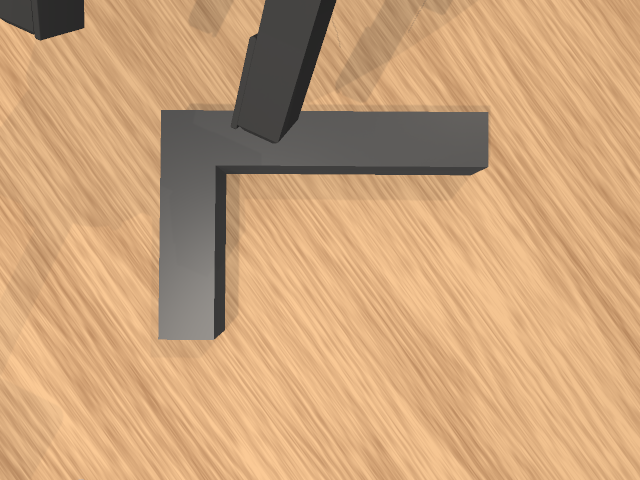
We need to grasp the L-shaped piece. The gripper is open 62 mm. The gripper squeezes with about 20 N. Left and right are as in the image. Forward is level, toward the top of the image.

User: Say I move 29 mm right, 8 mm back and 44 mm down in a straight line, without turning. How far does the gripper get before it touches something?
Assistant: All the way
